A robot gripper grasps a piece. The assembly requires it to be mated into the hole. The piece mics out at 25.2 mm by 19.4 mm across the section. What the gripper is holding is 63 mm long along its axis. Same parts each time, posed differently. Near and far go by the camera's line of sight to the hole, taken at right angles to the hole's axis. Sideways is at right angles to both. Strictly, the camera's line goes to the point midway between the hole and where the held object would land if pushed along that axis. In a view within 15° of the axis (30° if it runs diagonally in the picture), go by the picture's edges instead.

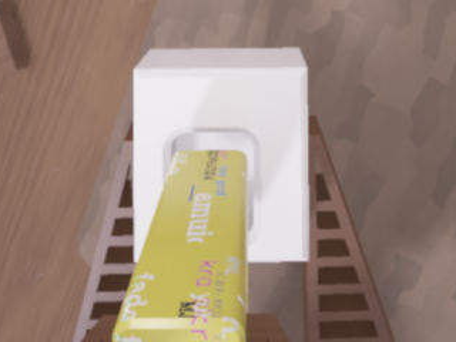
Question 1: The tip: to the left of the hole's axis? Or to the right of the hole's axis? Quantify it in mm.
0.0 mm

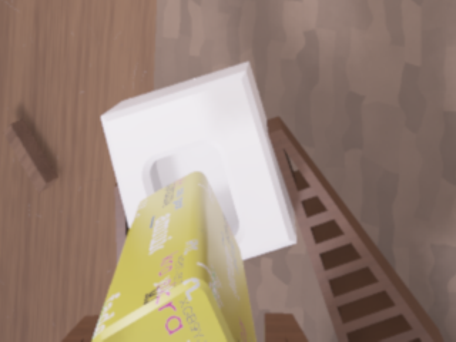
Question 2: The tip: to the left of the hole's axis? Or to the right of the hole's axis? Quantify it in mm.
1.8 mm right

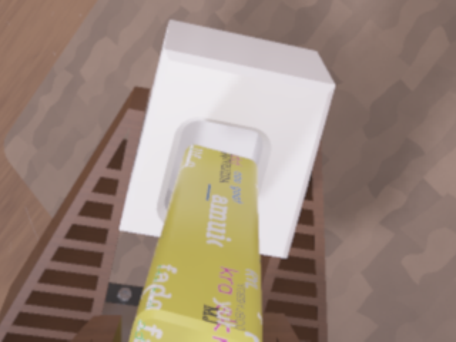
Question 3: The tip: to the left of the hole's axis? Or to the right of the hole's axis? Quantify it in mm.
0.8 mm left

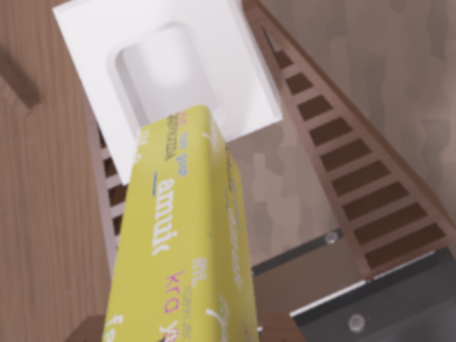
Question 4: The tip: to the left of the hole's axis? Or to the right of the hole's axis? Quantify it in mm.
12.0 mm right
